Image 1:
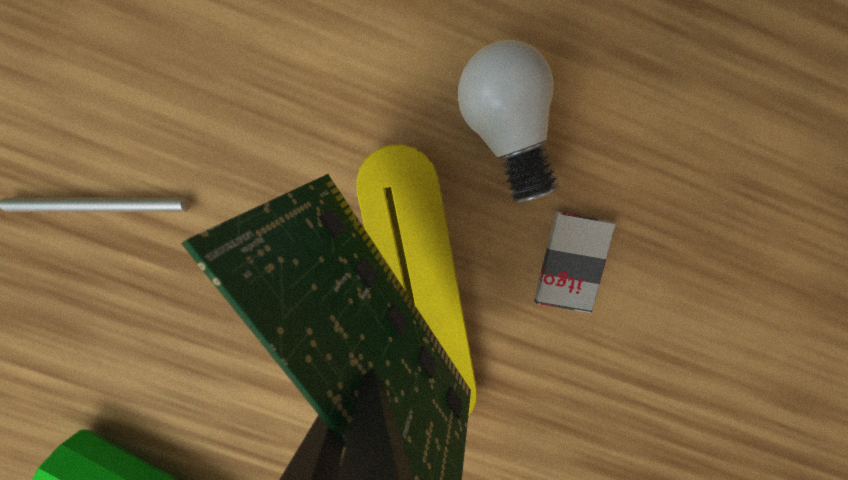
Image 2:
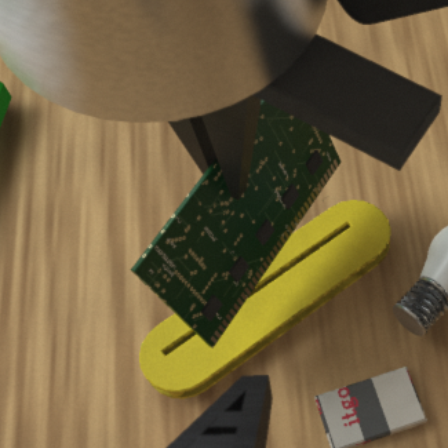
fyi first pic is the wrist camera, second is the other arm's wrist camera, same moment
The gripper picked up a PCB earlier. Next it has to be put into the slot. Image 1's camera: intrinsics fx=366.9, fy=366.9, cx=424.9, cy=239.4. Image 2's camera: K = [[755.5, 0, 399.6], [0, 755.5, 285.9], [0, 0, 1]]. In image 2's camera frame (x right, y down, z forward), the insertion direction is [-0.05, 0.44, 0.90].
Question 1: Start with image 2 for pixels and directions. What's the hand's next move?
Swing the PCB's tail end 14 degrees right and 8 degrees to the near side, pivoting on its leading end. Roll it 20 degrees clockwise, as seen from its tail end. Shift the PCB 8 mm left and 4 mm to the near side. Then slide it straight in.
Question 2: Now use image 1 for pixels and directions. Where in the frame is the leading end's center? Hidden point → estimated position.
[403, 291]
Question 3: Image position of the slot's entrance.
[411, 303]
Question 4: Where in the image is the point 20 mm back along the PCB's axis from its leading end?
[381, 334]
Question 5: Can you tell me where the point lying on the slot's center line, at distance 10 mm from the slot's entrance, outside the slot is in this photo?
[410, 315]
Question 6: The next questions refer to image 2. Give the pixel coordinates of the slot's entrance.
[261, 285]
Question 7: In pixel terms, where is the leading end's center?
[278, 249]
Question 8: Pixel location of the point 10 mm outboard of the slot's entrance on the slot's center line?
[257, 271]
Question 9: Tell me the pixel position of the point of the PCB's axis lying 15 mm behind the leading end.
[261, 223]
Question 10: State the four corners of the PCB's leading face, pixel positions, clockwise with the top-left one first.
[335, 164], [339, 165], [216, 344], [212, 342]
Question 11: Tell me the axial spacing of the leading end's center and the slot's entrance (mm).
14
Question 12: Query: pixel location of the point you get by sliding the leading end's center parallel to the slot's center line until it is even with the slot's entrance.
[283, 270]
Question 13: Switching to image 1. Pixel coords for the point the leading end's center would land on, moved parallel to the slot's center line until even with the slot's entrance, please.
[406, 277]
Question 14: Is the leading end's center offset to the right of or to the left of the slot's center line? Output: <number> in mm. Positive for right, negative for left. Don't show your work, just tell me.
-3
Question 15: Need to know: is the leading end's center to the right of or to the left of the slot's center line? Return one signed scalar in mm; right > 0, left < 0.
-3
